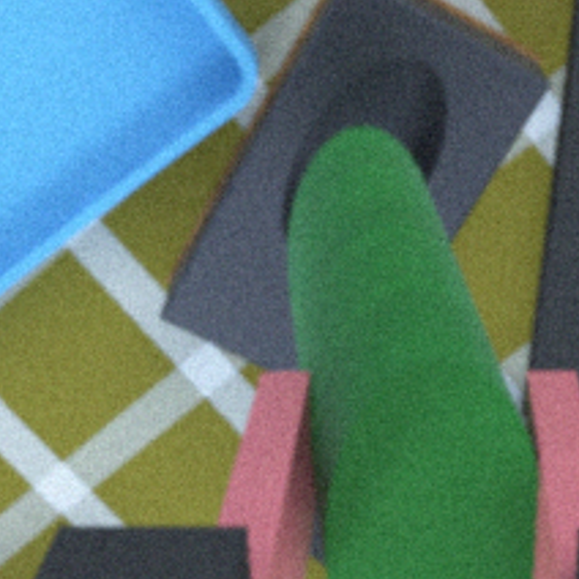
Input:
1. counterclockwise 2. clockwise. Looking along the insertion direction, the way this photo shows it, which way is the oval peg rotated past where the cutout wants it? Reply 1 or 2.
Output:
1
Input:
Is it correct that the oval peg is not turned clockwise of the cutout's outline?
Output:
Yes
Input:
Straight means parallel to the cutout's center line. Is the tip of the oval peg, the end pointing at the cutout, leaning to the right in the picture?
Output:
No
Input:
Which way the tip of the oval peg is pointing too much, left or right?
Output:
It points too much to the left.
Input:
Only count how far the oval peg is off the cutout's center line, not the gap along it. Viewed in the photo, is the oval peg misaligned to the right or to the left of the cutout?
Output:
Left
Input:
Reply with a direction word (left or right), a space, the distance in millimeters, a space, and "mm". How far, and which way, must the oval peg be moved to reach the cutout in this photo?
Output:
right 1.0 mm
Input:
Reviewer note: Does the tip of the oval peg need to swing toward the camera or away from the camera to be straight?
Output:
The tip needs to swing 3° away from the camera.
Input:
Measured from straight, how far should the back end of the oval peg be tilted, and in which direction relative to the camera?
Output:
3°, toward the camera
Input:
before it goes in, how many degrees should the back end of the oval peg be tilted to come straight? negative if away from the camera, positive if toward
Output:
+3°
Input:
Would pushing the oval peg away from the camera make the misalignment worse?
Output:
Yes
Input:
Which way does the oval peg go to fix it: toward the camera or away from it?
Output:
Toward the camera, 1.4 mm.
